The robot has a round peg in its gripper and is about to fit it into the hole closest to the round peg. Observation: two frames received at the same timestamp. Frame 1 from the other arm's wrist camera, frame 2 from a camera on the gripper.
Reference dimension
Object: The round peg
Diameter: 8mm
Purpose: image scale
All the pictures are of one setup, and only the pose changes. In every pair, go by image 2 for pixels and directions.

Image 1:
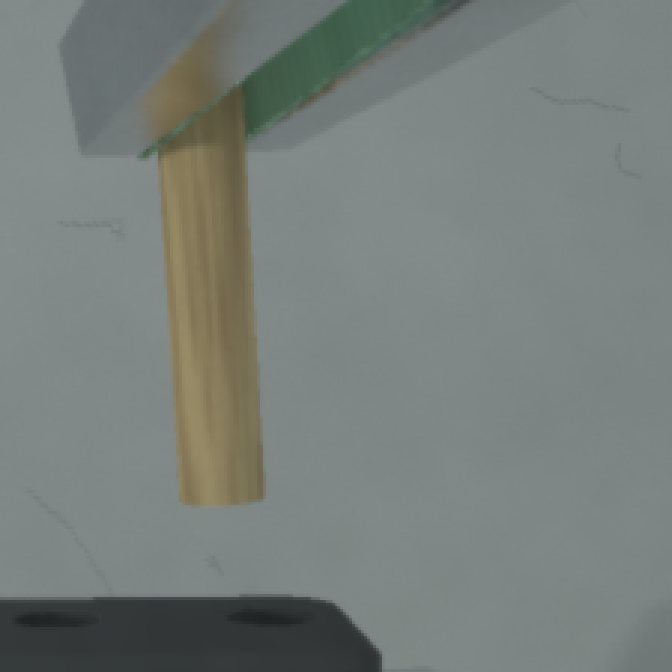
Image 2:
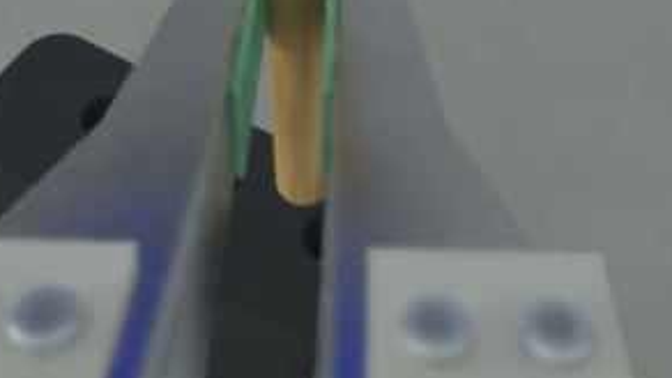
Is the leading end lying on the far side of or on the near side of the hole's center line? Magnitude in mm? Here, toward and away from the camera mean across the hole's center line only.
far side, 1.1 mm

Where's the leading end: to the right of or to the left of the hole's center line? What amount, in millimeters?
left, 4.5 mm

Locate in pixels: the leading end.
(304,179)

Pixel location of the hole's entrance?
(330,235)

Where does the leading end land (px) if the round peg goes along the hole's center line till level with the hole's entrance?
(300,225)

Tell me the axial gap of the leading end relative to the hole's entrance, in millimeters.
11.3 mm

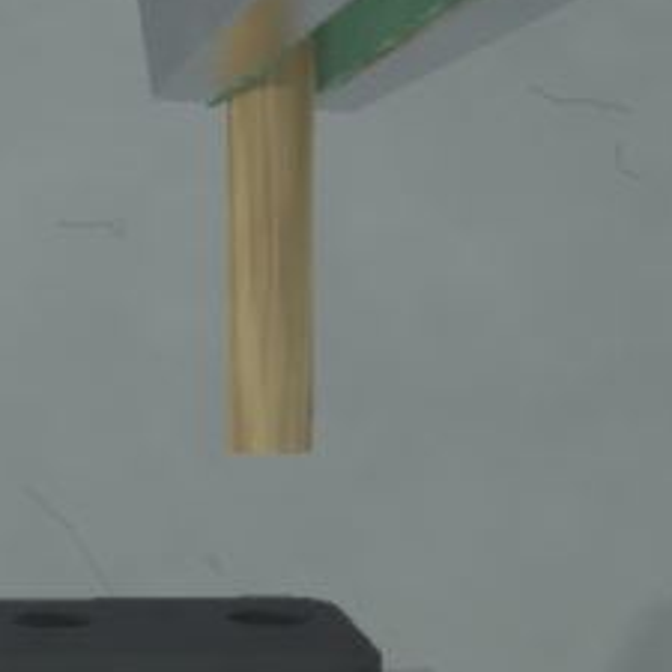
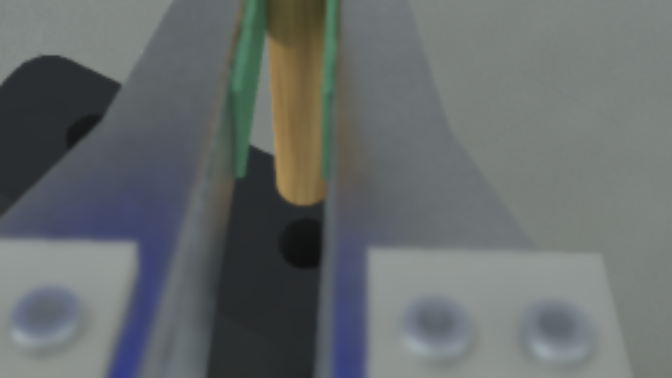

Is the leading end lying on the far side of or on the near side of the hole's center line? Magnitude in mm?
0.0 mm

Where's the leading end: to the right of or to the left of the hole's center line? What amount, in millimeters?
0.0 mm

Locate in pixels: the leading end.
(304,179)

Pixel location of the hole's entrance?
(306,242)

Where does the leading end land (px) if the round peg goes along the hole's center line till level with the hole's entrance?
(306,242)

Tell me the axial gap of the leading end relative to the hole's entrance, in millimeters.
15.8 mm

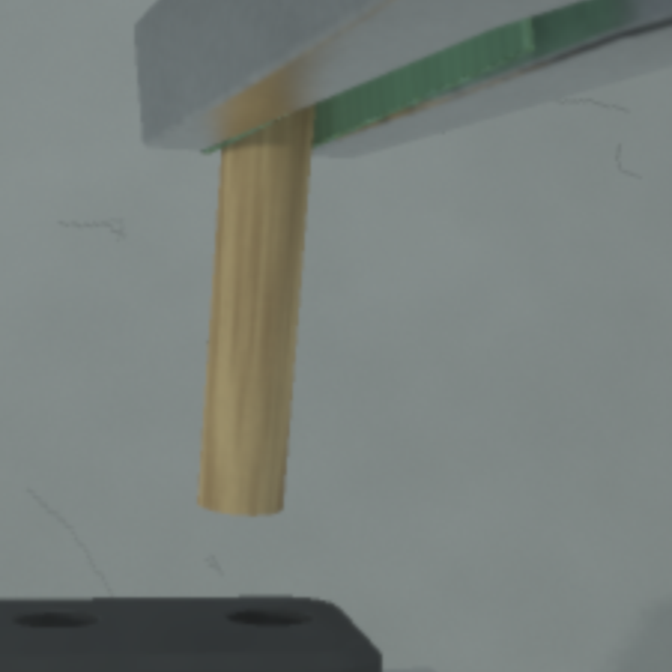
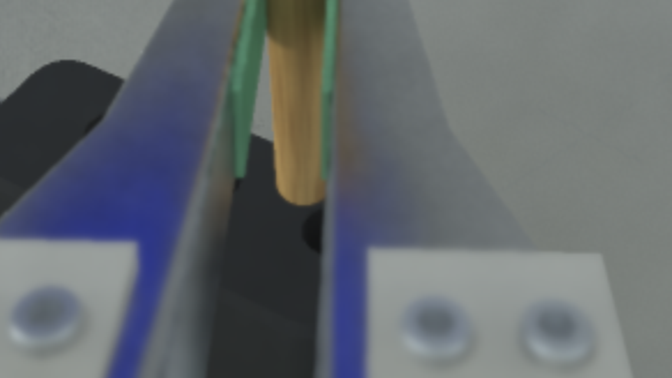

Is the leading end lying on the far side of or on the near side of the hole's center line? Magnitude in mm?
near side, 0.2 mm

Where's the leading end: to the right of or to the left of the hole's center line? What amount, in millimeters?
left, 3.6 mm

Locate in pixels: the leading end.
(304,179)

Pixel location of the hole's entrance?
(330,229)

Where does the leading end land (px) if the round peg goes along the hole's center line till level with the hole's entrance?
(305,231)

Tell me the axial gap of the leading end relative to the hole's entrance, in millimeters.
10.9 mm

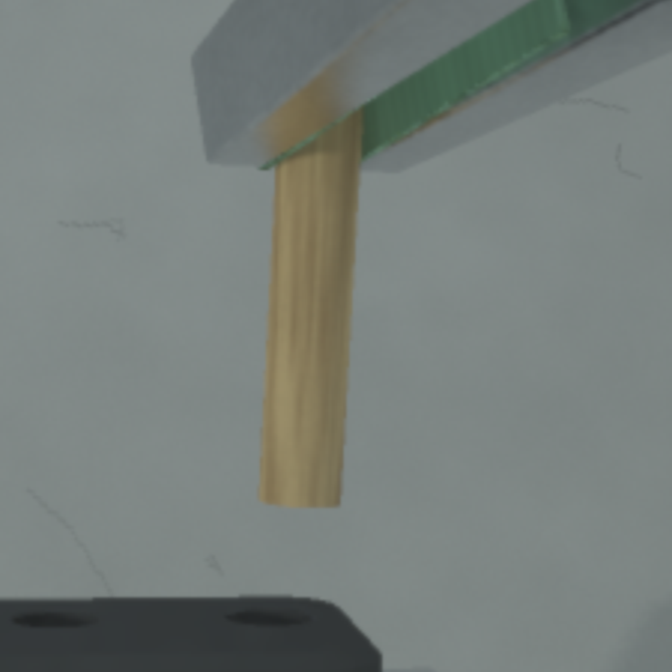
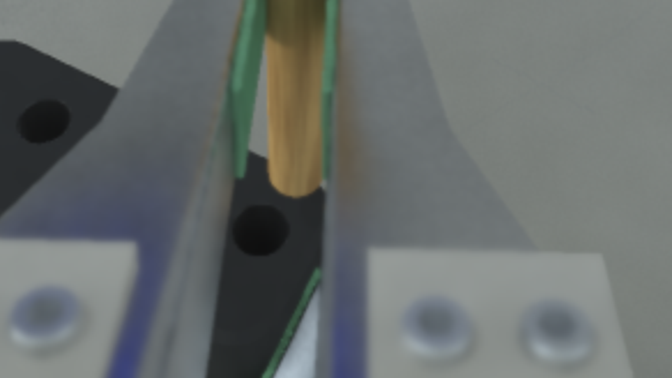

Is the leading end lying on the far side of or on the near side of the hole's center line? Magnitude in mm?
far side, 2.1 mm

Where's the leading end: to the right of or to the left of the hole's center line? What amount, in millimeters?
right, 5.7 mm

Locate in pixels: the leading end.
(296,171)

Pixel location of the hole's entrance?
(260,228)

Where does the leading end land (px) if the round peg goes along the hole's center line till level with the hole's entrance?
(298,212)

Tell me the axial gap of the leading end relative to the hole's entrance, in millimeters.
10.2 mm
